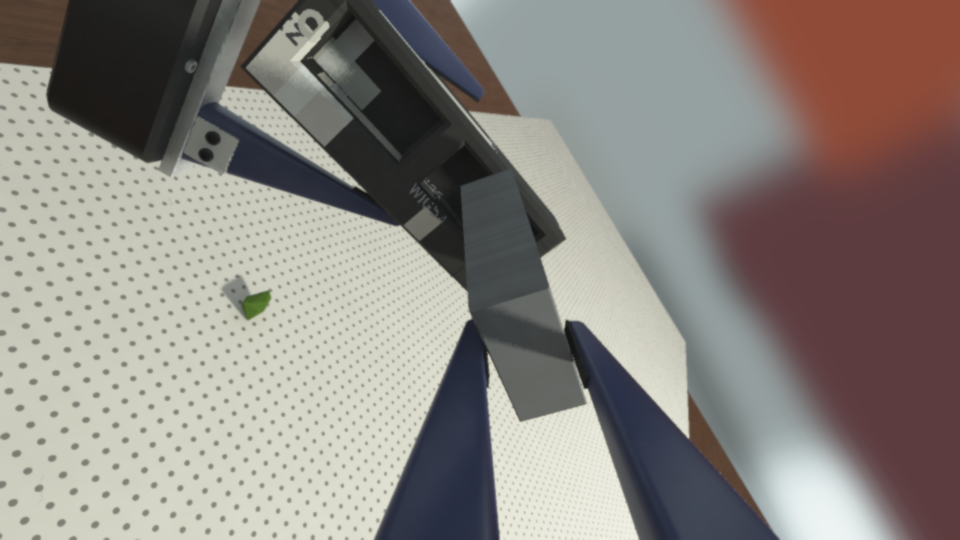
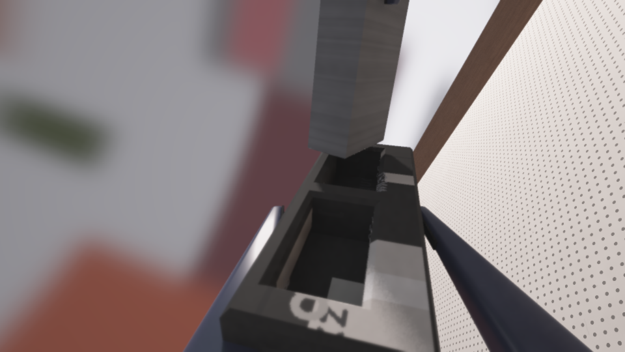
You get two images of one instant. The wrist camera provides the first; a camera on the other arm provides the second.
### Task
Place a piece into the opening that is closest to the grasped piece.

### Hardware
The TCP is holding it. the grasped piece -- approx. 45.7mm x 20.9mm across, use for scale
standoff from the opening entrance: 6.4 mm

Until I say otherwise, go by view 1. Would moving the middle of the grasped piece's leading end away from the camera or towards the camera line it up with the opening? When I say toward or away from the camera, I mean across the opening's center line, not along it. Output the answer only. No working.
towards

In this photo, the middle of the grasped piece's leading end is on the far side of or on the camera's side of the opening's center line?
far side
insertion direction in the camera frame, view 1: [-0.03, -0.47, 0.88]

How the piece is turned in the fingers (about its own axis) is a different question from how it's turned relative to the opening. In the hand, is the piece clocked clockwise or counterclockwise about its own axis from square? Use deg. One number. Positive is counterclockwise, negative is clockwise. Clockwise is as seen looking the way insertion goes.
22
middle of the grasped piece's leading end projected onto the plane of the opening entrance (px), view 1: [502, 219]

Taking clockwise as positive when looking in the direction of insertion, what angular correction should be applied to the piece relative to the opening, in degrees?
-21°

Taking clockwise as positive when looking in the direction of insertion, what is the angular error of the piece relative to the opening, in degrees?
21°
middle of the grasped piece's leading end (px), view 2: [348, 144]
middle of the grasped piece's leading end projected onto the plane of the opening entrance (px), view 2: [347, 155]
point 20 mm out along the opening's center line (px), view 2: [357, 124]
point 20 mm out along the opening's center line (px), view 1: [482, 230]
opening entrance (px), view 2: [354, 162]
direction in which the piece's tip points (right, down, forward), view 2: [-0.08, 0.92, 0.38]
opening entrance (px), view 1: [480, 211]
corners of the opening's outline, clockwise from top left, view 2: [337, 144], [381, 148], [376, 188], [318, 180]
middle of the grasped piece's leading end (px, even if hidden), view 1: [503, 225]
